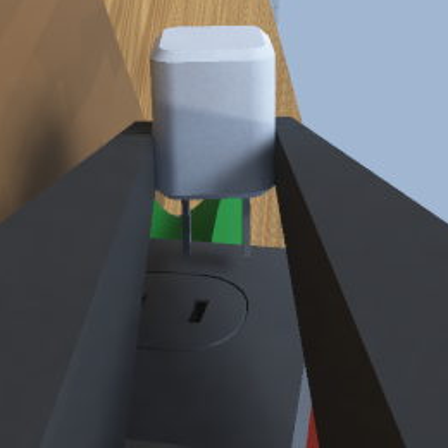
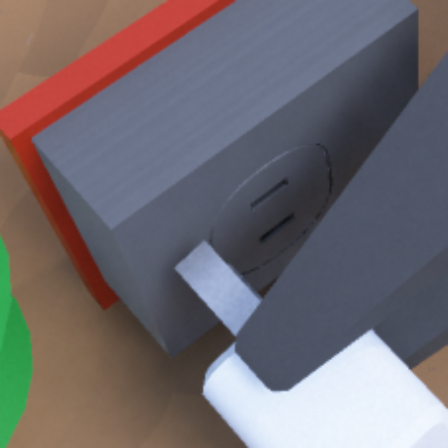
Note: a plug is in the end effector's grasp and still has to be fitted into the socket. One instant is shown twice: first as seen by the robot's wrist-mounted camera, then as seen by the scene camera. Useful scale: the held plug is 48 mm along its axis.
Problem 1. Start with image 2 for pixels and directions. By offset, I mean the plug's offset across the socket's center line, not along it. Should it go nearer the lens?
No
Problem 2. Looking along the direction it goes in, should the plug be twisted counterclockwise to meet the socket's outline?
No.
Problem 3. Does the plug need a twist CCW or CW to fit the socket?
It needs a 13° twist CW.
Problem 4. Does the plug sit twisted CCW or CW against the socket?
It sits twisted 13° CCW.
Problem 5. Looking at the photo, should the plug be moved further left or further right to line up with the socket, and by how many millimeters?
Further right, 15 mm
